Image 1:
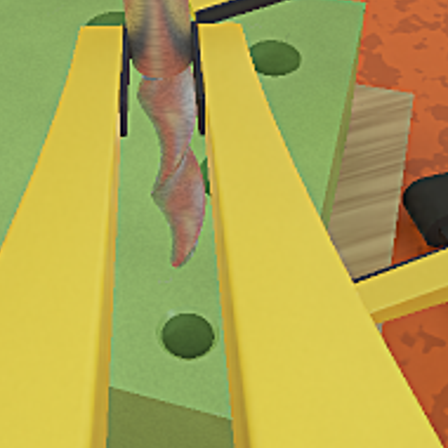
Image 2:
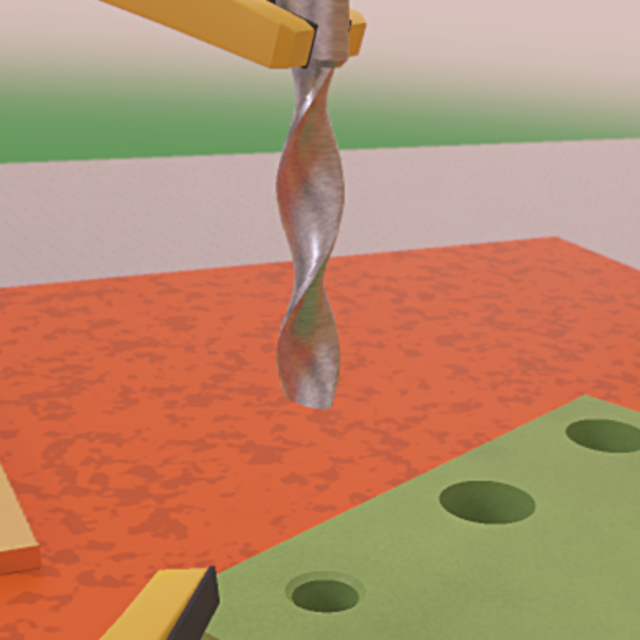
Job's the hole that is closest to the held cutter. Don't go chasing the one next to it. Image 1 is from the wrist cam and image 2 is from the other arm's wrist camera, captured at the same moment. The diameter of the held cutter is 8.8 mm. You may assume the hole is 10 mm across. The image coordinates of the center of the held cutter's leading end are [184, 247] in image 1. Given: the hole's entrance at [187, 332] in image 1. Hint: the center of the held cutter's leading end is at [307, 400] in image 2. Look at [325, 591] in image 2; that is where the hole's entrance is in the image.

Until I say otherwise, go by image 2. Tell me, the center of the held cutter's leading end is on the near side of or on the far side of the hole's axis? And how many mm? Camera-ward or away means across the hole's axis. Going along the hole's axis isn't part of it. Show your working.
Image 2: lower end at [307, 400], hole at [325, 591]
Image 1: lower end at [184, 247], hole at [187, 332]
Let g be the gap along the axis, d the offset away from image 2's camera, and s the offset to the right in image 2
s ≈ -3.0 mm
In image 2 it looks 26.1 mm out along the axis: 0.85 g + 0.52 d + 0.01 s = 26.1
In image 1 it looks -0.5 mm across the axis (right is positive): -0.89 d - 0.46 s = -0.5
Solving: g = 29.4 mm, d = 2.1 mm
=> 2.1 mm to the far side
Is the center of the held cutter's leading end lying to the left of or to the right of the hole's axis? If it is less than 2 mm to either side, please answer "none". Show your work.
Lower end at [307, 400], hole at [325, 591]
Gap along the axis ≈ 29.3 mm
Pushed straight in, it lands at [305, 583]
Its miss has a component of 20.1 px left
Scale that way ≈ 6.75 px/mm
Offset = 20.1 / 6.75 = 3.0 mm
=> left
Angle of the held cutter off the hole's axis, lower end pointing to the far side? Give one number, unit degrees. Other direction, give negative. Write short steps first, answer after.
Lower end at [307, 400]
30 mm back along its center line: [310, 172]
If it were straight, that would be at [310, 175]
The difference has a component of 3.8 px to the far side
At about 1.65 px/mm, that's 3.8 / 1.65 = 2.3 mm
Its rear end leans asin(2.3 / 30) = 4° that way, so its lower end points to the near side
=> -4
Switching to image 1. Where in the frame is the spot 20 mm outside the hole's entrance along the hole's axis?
[187, 265]
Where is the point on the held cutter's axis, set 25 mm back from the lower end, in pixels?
[172, 146]
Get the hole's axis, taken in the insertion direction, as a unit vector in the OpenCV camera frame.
[0.04, 0.79, 0.62]
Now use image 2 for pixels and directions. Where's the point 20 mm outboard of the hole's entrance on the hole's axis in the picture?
[328, 469]
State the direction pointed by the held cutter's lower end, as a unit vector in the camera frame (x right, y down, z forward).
[-0.07, 0.90, 0.42]
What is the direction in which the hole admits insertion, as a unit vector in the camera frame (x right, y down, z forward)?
[-0.07, 0.87, 0.49]
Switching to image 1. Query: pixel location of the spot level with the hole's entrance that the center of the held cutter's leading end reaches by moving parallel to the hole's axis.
[184, 348]
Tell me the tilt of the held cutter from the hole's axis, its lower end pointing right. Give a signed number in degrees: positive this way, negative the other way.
4
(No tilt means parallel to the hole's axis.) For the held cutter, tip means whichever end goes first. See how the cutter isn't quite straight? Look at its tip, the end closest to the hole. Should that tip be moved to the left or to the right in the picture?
Left
